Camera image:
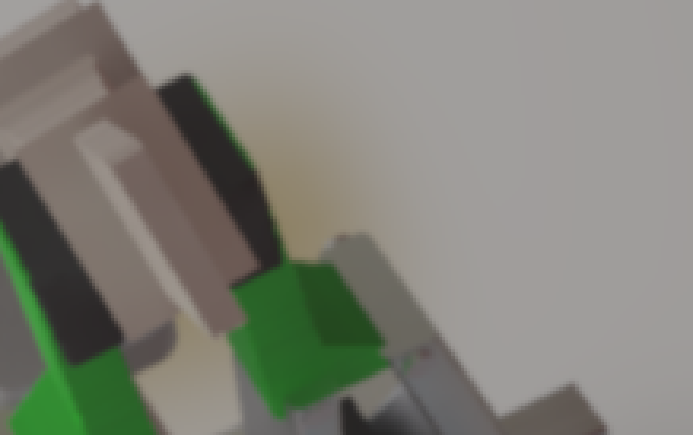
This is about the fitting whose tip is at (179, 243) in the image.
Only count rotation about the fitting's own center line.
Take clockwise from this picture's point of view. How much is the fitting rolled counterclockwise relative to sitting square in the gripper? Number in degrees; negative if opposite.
4
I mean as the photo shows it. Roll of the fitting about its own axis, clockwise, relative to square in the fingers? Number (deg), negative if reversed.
-4
